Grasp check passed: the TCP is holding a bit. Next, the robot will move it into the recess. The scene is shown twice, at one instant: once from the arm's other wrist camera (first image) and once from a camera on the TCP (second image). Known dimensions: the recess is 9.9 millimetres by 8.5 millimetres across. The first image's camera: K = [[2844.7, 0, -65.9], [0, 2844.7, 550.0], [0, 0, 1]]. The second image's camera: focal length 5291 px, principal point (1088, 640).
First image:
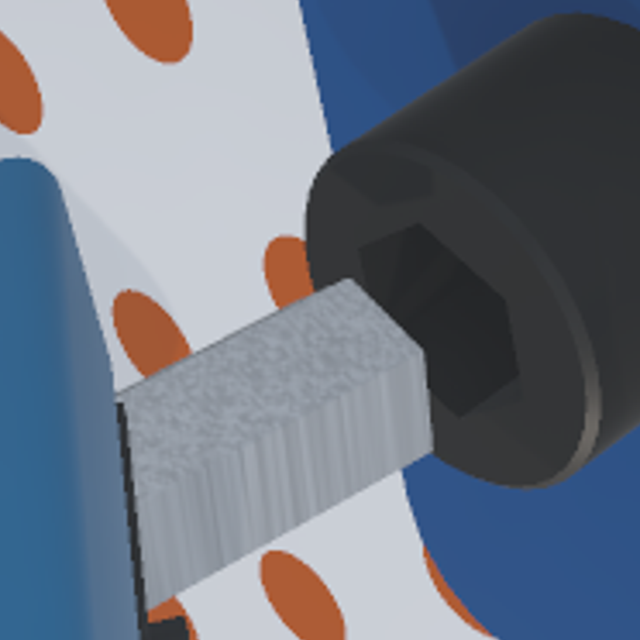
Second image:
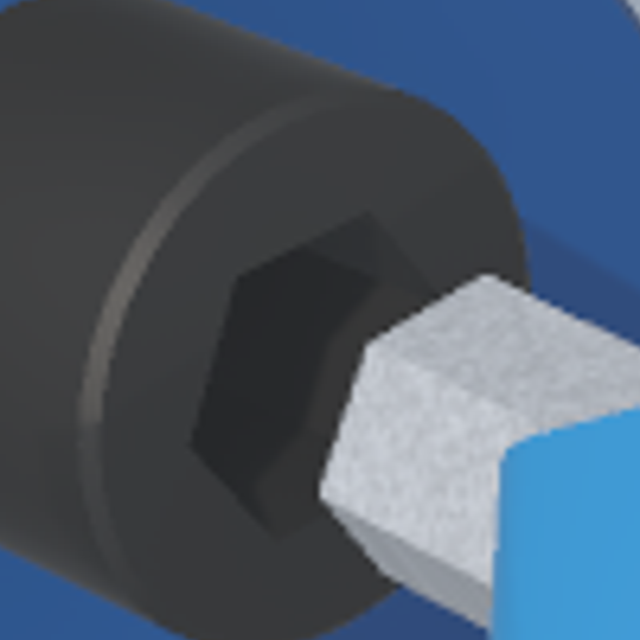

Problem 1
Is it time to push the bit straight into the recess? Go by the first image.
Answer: Not yet. Swing the bit's rear end 6° down in the image and 5° away from the camera, pivoting on its tip. Then slide it straight in.
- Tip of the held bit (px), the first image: (369, 371)
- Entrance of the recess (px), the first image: (439, 323)
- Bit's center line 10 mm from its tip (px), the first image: (187, 468)
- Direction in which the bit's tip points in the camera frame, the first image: [0.79, -0.42, 0.45]
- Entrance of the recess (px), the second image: (322, 377)
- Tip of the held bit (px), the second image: (420, 417)
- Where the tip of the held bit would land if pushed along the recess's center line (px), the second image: (324, 375)
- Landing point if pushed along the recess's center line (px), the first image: (438, 322)
